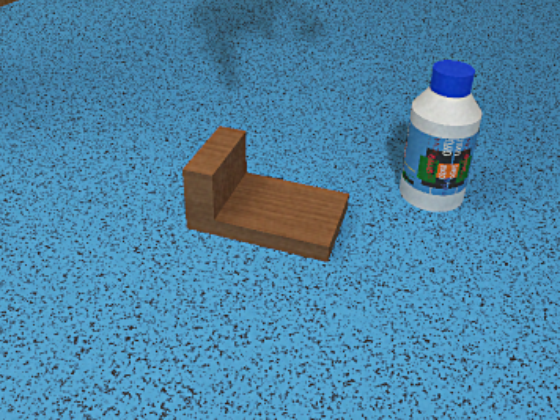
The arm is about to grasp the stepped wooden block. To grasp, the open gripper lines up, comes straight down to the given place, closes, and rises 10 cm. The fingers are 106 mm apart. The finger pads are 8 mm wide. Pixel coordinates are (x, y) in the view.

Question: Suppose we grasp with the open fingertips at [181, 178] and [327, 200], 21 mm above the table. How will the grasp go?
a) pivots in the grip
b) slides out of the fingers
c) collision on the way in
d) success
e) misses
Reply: d
